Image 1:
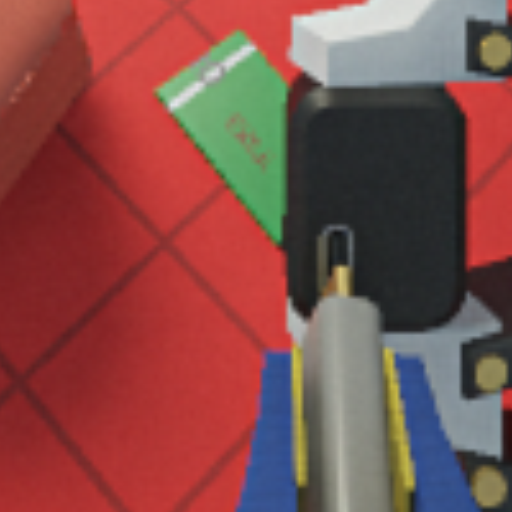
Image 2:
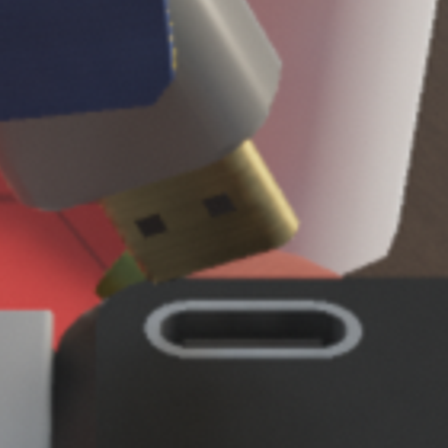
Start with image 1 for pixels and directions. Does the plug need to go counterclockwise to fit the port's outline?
Yes
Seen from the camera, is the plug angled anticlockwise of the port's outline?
No
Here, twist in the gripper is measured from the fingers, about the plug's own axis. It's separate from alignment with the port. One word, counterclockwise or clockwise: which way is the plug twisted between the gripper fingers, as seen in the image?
clockwise
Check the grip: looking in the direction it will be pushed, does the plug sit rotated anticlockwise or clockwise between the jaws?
It sits rotated clockwise between the jaws.
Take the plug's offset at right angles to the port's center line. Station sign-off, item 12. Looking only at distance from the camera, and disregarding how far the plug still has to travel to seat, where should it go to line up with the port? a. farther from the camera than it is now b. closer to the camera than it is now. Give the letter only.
b
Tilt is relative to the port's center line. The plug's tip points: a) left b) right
b
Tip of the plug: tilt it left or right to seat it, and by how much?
Left by 8°
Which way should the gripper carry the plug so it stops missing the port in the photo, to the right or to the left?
It should carry it to the right.
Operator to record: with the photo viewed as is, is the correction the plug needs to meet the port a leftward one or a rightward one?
Rightward
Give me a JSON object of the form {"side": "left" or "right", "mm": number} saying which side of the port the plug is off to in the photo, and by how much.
{"side": "left", "mm": 0.7}
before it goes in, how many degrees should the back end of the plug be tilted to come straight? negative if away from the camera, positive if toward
+28°
